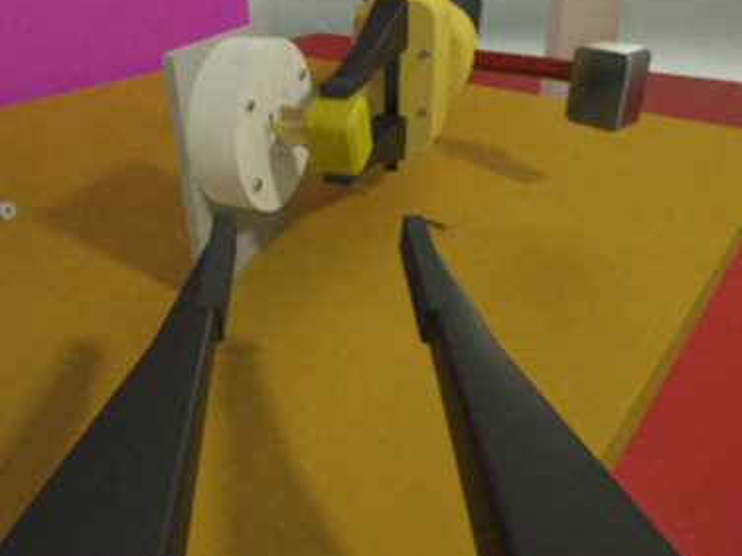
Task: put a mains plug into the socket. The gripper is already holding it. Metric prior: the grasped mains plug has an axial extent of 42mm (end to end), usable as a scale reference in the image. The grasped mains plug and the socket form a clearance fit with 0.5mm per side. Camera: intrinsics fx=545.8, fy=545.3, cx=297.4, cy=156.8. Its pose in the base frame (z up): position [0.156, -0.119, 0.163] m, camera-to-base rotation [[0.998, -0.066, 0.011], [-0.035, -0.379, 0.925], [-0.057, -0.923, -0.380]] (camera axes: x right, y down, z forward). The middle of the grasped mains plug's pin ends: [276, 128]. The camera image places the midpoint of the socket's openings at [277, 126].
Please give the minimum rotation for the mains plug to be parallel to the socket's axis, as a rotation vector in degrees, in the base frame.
[0, 0, 0]
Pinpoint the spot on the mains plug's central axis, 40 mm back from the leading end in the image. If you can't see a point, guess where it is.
[359, 136]
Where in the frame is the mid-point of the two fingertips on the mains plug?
[335, 136]
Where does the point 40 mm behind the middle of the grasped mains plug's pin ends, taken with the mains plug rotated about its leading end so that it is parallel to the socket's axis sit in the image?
[359, 136]
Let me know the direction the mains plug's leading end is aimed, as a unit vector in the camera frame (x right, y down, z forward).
[-0.91, -0.11, 0.40]
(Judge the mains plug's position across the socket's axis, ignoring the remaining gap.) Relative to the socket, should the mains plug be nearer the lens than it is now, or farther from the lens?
Farther
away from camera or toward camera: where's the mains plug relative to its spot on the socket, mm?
toward camera, 5.0 mm
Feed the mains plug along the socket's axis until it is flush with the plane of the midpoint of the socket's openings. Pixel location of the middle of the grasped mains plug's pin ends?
[273, 128]
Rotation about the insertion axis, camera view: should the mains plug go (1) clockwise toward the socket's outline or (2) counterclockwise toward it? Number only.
1
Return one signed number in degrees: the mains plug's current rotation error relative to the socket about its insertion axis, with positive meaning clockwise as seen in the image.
-17
